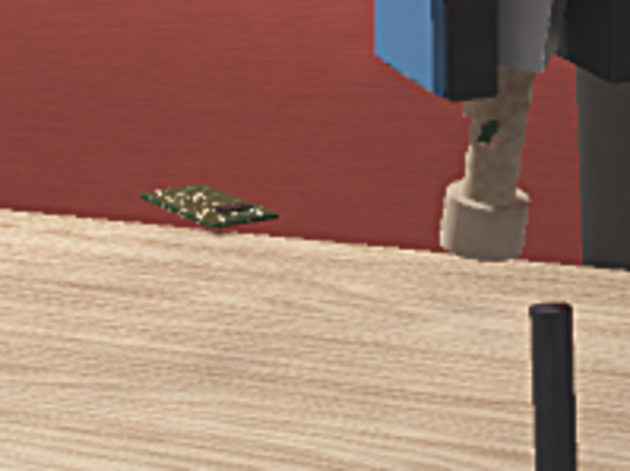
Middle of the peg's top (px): [550, 307]
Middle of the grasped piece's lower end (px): [480, 247]
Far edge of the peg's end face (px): [550, 301]
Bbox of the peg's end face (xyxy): [529, 301, 572, 313]
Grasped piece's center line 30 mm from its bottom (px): [509, 59]
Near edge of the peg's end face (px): [551, 313]
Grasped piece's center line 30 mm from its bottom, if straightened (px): [472, 52]
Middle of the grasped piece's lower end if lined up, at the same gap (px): [550, 290]
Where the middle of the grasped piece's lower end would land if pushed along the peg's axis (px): [481, 262]
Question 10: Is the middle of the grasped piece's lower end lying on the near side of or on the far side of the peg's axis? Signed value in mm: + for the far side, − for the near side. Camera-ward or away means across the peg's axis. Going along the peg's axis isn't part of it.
27
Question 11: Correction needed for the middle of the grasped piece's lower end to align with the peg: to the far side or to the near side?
Near side
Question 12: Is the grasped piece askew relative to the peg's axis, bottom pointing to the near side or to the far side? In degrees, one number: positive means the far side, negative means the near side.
7
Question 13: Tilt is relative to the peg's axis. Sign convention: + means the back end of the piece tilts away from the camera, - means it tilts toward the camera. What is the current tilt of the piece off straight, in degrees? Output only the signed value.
-7
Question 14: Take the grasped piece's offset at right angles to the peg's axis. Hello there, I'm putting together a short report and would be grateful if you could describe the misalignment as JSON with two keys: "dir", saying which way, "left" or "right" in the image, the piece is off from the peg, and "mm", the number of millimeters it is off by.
{"dir": "left", "mm": 10}
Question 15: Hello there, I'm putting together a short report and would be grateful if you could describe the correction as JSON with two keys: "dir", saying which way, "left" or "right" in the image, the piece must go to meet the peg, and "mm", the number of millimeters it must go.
{"dir": "right", "mm": 10}
